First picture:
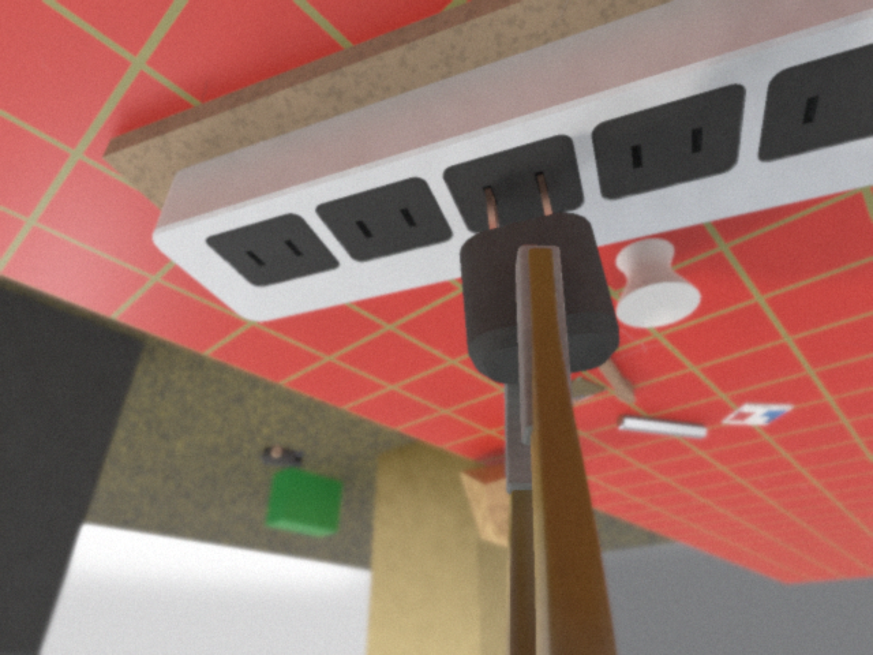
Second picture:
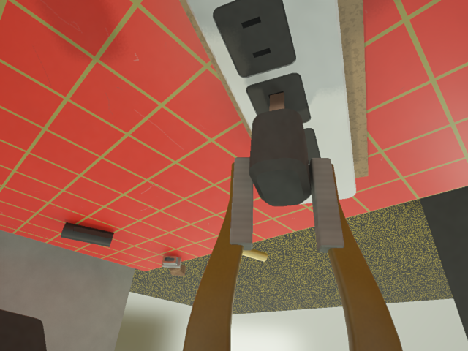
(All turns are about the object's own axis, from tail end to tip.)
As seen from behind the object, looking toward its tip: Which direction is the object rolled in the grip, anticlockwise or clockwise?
Anticlockwise
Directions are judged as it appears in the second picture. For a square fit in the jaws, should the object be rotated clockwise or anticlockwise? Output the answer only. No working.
Clockwise
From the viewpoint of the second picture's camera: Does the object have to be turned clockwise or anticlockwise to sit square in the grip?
Clockwise
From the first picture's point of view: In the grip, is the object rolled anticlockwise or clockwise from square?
Anticlockwise
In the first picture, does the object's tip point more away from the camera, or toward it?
Away
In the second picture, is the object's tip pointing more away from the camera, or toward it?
Away
